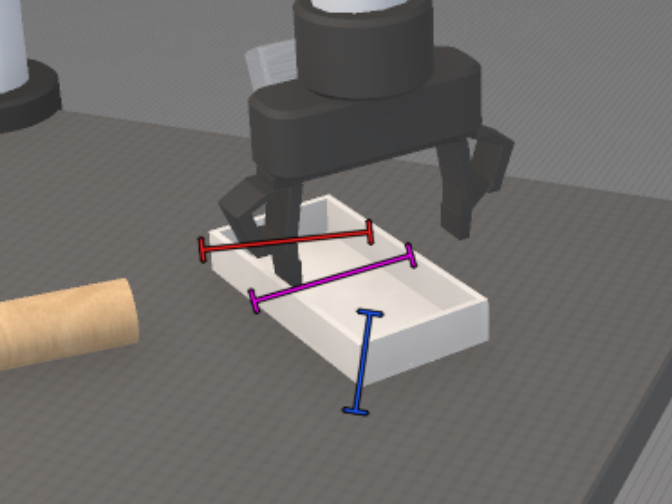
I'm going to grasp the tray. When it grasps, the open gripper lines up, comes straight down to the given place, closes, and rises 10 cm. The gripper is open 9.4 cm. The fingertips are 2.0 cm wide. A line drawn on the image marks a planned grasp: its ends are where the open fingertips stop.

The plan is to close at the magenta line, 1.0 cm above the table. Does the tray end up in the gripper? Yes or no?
Yes
